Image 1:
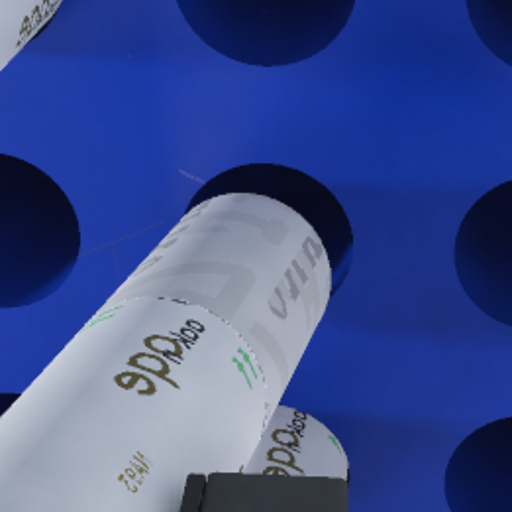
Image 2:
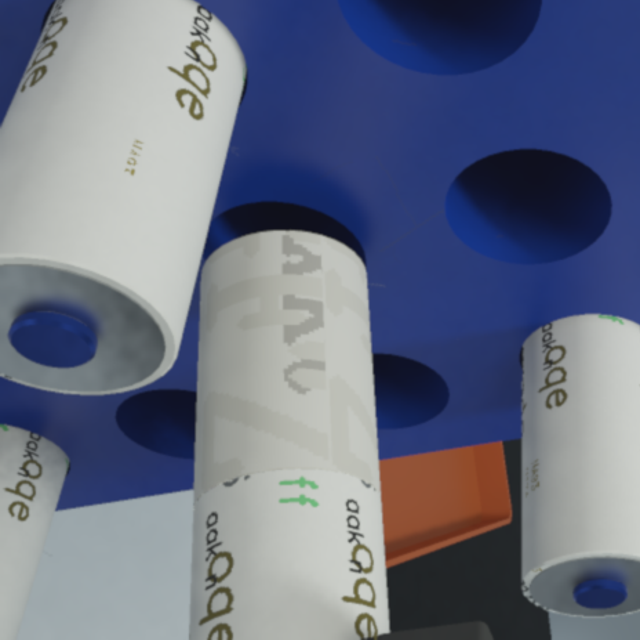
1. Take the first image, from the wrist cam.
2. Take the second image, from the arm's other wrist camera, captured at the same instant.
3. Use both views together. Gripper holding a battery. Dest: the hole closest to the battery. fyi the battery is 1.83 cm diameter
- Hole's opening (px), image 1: [266, 242]
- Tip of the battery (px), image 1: [247, 273]
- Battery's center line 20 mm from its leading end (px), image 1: [193, 353]
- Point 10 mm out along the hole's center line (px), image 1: [252, 288]
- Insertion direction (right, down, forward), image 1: [0.03, -0.33, 0.94]
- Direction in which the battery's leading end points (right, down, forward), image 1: [0.12, -0.20, 0.97]
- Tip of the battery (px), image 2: [285, 276]
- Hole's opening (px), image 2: [284, 257]
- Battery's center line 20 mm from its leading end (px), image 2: [287, 431]
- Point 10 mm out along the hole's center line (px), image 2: [272, 324]
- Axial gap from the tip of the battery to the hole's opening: 4 mm
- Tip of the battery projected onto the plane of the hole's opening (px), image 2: [290, 247]
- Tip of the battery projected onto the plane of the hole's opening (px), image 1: [254, 253]
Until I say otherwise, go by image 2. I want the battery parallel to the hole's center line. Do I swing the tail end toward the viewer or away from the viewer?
Toward
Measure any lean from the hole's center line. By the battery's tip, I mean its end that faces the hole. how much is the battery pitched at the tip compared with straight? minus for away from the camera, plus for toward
+3°
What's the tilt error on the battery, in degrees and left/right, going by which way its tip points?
9° left
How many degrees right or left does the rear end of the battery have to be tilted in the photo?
9° left.
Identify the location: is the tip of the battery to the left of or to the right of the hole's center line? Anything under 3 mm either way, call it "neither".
neither
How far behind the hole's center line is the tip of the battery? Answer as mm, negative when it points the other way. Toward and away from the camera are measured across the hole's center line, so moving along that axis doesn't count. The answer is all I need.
-2
